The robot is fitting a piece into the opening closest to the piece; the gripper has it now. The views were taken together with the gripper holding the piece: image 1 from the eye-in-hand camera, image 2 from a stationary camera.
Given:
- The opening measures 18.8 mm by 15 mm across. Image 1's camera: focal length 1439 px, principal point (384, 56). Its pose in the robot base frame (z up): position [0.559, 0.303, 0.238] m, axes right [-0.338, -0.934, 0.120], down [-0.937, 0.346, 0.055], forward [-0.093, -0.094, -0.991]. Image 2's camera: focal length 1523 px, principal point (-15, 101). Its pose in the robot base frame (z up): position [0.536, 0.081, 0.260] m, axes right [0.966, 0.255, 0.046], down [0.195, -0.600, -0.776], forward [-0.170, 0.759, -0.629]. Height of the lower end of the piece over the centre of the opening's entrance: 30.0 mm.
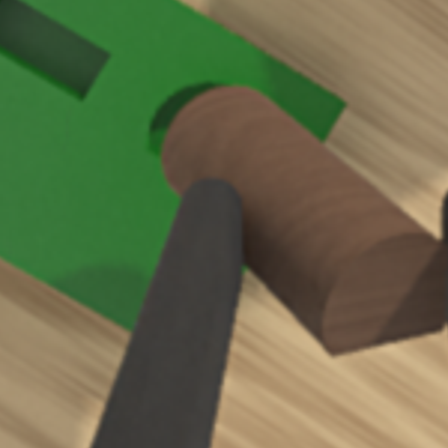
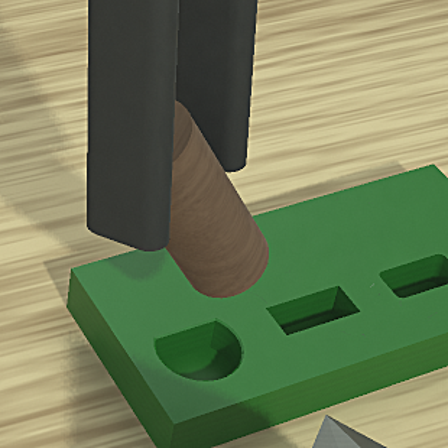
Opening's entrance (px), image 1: (207, 143)
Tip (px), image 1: (222, 147)
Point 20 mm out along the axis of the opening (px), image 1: (207, 160)
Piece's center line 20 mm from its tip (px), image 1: (291, 210)
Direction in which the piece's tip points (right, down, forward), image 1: [-0.51, -0.34, 0.79]
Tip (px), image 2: (226, 259)
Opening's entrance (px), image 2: (198, 346)
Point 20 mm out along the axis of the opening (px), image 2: (211, 281)
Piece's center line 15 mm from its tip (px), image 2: (201, 220)
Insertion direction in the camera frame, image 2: [-0.05, 0.78, 0.63]
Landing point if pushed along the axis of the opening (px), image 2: (206, 358)
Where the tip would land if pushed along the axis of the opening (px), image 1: (221, 124)

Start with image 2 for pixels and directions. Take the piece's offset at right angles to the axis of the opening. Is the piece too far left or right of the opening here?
right

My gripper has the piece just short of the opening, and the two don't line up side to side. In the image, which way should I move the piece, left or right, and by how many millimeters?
Left, 2.2 mm

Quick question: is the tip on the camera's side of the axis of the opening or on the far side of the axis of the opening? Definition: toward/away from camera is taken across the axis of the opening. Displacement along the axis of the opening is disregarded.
Camera's side

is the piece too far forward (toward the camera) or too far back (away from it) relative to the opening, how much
too far forward, 3.0 mm

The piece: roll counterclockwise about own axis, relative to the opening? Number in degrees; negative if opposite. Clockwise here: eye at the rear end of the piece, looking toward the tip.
32

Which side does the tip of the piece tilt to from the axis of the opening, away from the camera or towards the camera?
Away

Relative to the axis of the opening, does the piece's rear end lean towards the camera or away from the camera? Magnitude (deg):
18° towards

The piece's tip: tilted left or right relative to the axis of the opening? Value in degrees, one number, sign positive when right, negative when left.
25

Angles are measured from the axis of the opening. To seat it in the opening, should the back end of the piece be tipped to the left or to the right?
right

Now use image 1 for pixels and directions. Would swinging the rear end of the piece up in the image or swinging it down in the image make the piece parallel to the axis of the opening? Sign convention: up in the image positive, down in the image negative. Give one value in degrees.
17

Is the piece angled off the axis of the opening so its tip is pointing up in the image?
Yes
